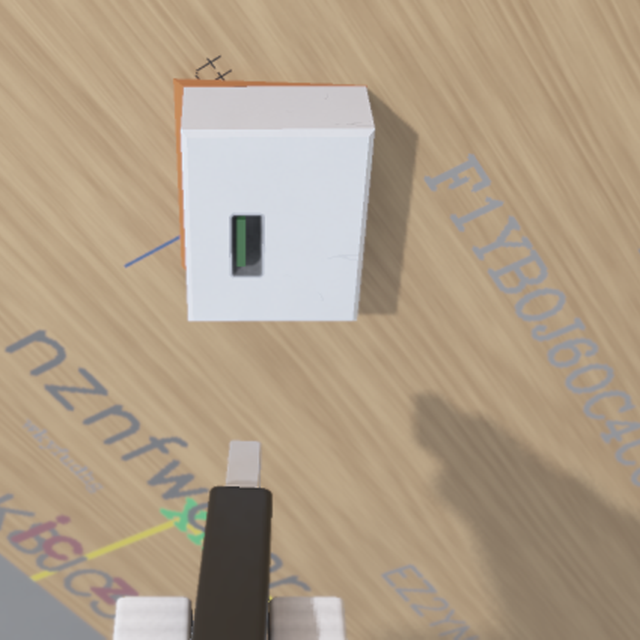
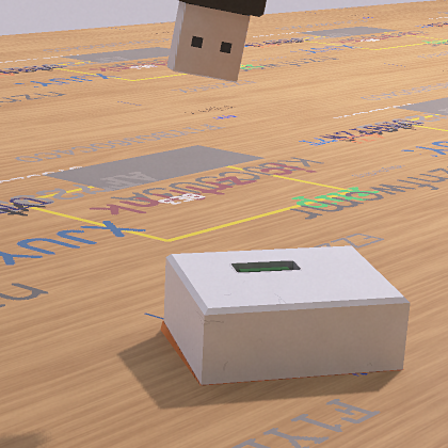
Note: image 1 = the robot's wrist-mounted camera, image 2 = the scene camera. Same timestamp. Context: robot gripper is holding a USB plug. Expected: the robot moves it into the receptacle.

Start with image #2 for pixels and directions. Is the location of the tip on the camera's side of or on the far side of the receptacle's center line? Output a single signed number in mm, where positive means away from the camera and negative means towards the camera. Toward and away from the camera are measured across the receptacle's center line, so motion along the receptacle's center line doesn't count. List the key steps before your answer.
Image #2: tip at (201, 75), receptacle at (265, 266)
Image #1: tip at (245, 473), receptacle at (246, 246)
Let g be the gap along the axis, d the offset away from image #2's camera, and s the offset to the right in image #2
s ≈ -13.5 mm
In image #2 it looks 32.9 mm out along the axis: 0.94 g + 0.35 d + 0.01 s = 32.9
In image #1 it looks -0.9 mm across the axis (right is positive): -0.95 d + 0.3 s = -0.9
Solving: g = 36.4 mm, d = -3.3 mm
So: -3.3
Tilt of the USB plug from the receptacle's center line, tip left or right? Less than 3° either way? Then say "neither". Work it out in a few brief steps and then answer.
Tip at (201, 75)
10 mm back along its center line: (213, 18)
If it were straight, that would be at (204, 18)
The difference has a component of 8.6 px right
At about 5.77 px/mm, that's 8.6 / 5.77 = 1.5 mm
Its back end leans asin(1.5 / 10) = 9° that way, so its tip points left
So: left
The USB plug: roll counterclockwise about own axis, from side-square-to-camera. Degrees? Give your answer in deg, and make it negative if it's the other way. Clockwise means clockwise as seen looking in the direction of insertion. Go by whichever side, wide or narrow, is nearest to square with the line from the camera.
16
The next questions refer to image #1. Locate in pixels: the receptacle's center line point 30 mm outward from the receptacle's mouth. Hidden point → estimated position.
(249, 373)
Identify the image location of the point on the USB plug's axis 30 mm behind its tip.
(232, 632)
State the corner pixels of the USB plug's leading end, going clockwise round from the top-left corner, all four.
(230, 439), (261, 440), (260, 505), (229, 504)
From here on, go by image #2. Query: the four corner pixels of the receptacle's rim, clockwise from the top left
(230, 263), (293, 260), (301, 269), (237, 273)
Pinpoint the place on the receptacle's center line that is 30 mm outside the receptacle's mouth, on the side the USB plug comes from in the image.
(275, 111)
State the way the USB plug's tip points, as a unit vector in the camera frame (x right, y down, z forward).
[-0.21, 0.94, 0.27]
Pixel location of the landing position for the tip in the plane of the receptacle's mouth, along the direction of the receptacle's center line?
(193, 269)
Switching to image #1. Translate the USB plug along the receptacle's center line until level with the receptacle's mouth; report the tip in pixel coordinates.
(243, 310)
